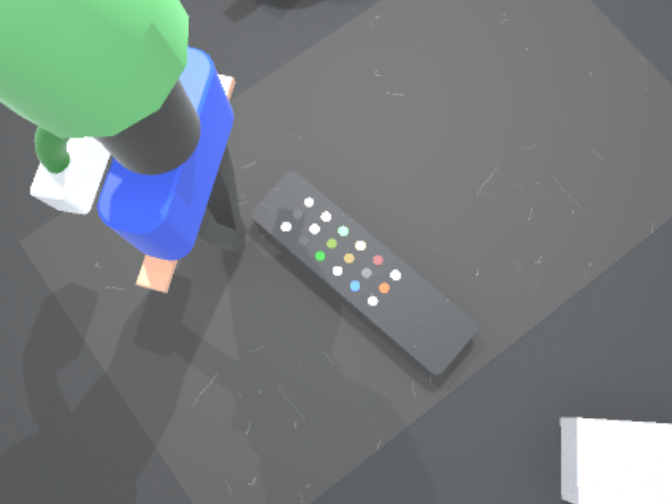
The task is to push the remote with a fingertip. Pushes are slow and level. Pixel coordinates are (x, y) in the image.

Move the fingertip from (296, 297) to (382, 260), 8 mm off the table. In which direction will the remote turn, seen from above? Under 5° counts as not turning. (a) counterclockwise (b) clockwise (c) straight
b
